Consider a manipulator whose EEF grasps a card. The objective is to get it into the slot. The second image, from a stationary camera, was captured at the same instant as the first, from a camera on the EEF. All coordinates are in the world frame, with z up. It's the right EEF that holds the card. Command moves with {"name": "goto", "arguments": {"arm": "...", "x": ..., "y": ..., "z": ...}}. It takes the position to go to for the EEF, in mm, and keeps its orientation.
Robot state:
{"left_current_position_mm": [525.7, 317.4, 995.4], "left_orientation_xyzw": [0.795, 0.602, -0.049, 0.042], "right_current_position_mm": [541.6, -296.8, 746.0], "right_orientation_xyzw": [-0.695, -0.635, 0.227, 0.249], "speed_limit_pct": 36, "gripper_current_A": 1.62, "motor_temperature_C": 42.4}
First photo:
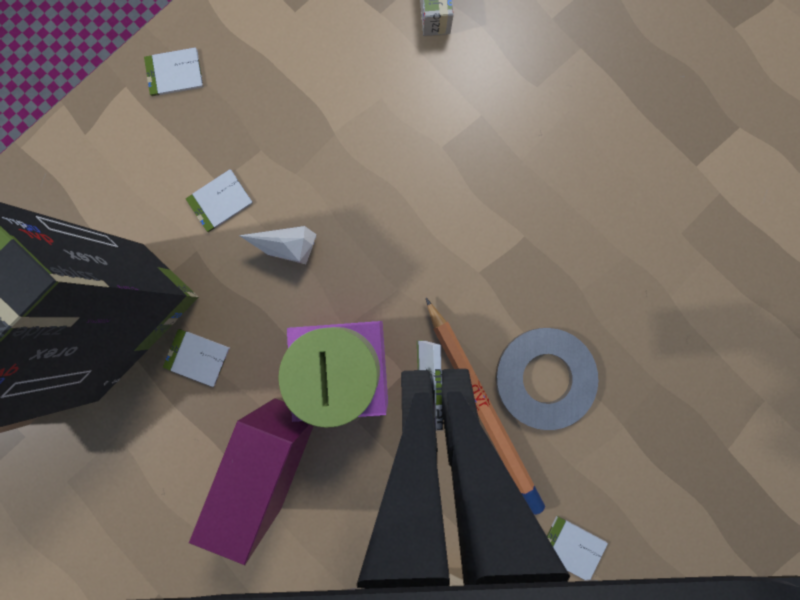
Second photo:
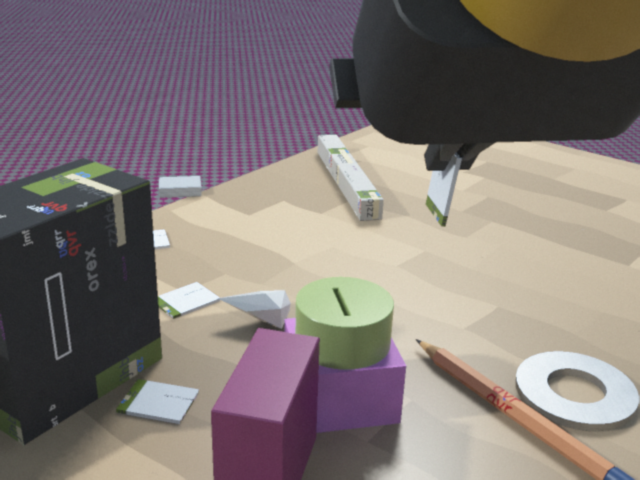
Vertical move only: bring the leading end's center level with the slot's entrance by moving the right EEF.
{"name": "goto", "arguments": {"arm": "right", "x": 541.6, "y": -296.8, "z": 707.8}}
